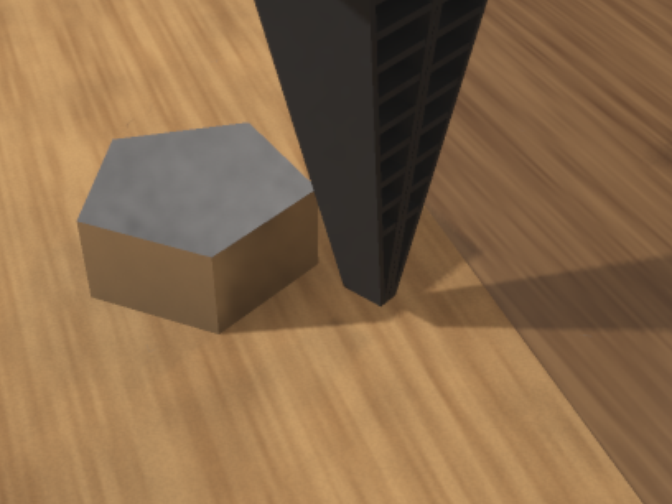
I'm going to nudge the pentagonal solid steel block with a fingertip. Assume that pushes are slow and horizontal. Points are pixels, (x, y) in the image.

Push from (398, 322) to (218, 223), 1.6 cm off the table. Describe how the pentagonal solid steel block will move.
It slides along with almost no turn.
